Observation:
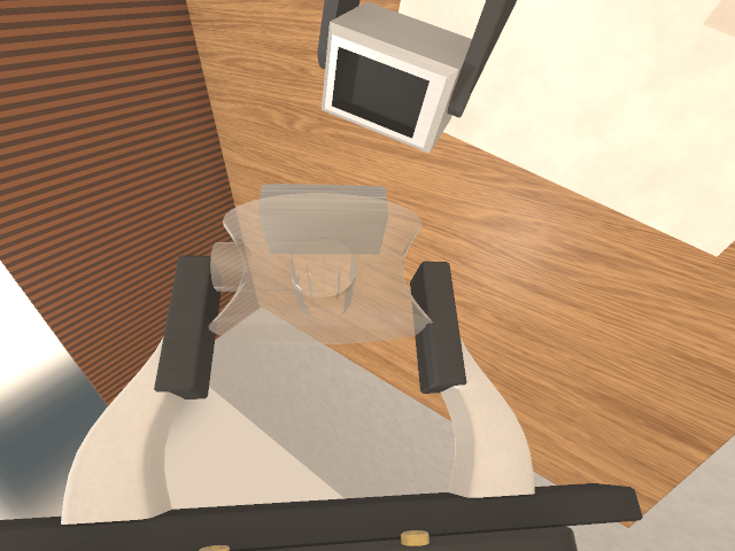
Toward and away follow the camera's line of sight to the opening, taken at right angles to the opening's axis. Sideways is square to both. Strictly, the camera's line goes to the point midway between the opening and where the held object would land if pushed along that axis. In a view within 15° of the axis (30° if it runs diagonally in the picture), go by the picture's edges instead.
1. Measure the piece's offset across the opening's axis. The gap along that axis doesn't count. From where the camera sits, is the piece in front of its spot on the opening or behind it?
behind
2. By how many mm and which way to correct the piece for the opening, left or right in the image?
10.7 mm left
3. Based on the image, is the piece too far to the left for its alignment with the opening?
No
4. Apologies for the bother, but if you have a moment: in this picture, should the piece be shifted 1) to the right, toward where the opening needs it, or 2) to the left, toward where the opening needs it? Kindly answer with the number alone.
2
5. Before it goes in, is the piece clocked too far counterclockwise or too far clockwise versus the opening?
counterclockwise
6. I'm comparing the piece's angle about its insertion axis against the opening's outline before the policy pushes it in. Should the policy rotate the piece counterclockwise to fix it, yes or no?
No.
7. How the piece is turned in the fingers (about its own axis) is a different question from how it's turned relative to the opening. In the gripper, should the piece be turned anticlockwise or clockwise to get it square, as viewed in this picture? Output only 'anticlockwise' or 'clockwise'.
clockwise
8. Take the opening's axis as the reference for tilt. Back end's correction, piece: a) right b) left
b
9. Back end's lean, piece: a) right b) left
a
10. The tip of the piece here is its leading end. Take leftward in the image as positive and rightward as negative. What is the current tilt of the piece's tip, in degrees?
32°
